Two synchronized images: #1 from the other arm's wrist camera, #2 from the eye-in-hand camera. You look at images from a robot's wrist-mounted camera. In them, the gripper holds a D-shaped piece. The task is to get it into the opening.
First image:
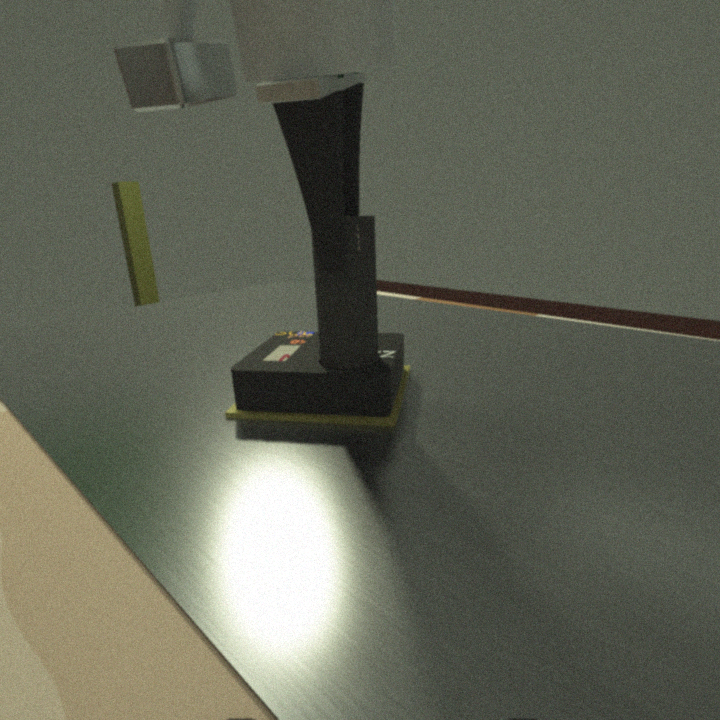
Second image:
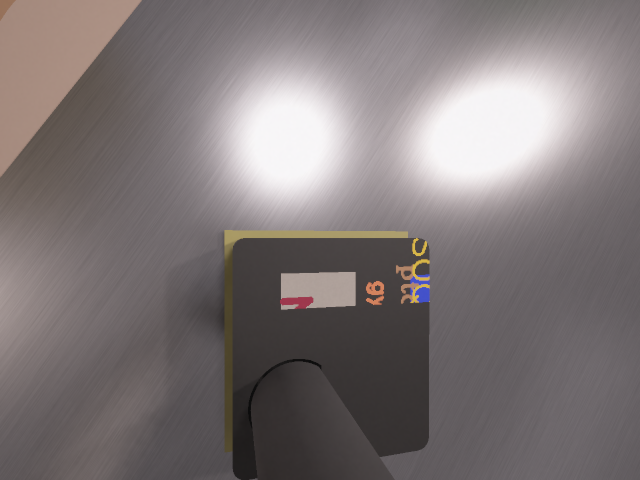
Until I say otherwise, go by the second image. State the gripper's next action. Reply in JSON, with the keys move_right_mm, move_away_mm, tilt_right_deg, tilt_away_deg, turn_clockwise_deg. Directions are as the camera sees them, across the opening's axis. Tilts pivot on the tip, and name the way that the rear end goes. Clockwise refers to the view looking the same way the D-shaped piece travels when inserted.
{"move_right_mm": 0.0, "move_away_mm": -0.1, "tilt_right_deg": 0, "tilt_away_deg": 0, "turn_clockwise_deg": 0}
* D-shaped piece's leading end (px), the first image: (349, 359)
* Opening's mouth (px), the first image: (349, 359)
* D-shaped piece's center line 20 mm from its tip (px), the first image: (347, 324)
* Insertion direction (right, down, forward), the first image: [0.04, 0.95, 0.32]
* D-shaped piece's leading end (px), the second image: (295, 405)
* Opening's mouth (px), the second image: (295, 404)
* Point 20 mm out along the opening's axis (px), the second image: (306, 435)
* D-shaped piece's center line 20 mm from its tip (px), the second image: (306, 435)
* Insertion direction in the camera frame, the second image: [-0.25, -0.01, 0.97]
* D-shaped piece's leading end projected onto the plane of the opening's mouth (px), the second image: (295, 404)
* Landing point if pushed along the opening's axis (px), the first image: (349, 359)
